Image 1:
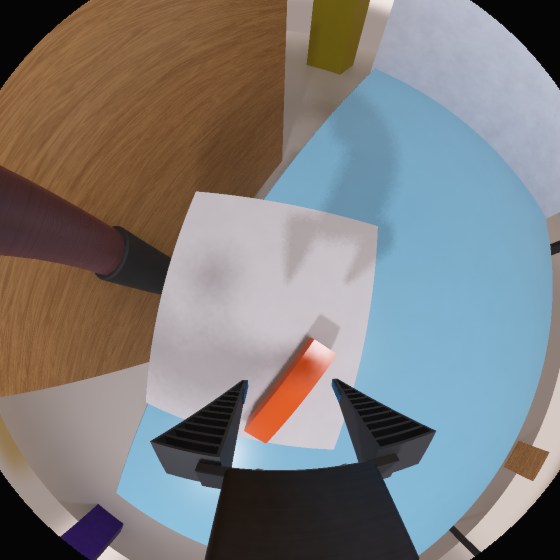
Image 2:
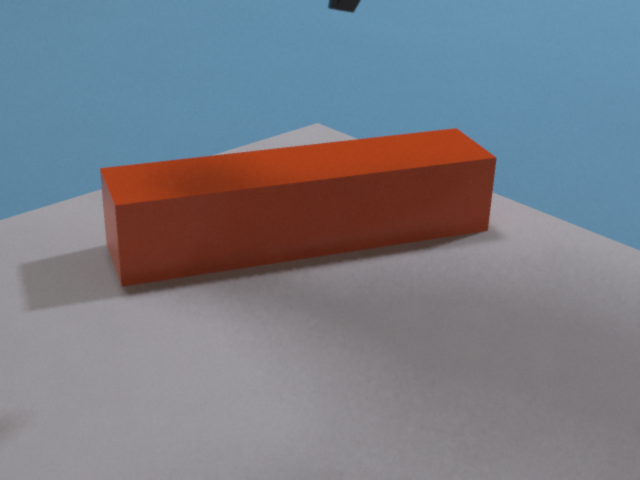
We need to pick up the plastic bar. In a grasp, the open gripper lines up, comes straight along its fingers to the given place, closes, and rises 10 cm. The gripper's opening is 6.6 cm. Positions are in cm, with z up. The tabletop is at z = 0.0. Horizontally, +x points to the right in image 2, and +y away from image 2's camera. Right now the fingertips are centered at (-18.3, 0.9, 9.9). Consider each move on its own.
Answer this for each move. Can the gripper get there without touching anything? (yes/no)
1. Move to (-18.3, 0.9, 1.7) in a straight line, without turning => no
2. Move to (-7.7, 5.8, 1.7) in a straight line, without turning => no
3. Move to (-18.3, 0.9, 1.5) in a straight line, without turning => no
